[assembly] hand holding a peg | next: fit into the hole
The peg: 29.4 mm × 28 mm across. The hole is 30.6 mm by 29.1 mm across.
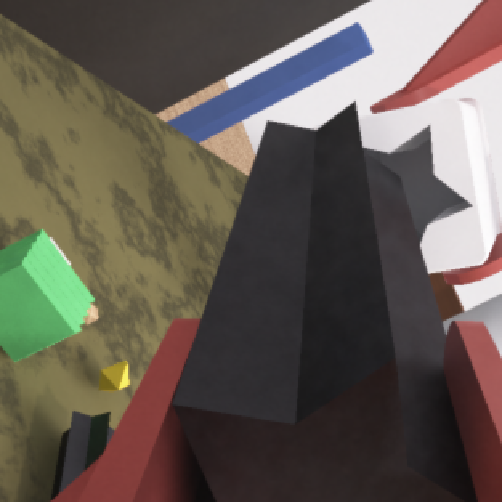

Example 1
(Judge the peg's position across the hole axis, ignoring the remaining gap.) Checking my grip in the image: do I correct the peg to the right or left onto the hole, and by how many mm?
Right, 14.2 mm

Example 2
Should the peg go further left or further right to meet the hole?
right

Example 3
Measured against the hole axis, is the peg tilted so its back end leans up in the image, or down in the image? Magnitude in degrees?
10.9° down

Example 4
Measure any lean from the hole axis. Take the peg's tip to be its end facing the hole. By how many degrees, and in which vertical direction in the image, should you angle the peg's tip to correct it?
10.9° down

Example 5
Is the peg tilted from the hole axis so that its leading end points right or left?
Left

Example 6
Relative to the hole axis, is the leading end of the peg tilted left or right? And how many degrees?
12.2° left

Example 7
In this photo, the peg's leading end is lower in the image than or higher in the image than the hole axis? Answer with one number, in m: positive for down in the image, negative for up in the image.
-0.0053

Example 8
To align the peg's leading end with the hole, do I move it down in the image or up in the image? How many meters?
0.0053 m down

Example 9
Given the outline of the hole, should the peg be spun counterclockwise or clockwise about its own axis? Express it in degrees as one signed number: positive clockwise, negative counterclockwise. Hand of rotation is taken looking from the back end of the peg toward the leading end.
+0.5
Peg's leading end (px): [325, 170]
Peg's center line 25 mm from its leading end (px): [325, 202]
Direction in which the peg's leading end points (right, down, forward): [-0.03, -0.37, 0.93]
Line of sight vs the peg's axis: 13.3°

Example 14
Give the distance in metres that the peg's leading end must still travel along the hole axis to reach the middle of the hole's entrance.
Can't tell exactly from nearly end-on: roughly 0.0000 to 0.0140 m. A side view would settle it.
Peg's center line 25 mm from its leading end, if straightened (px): [295, 175]
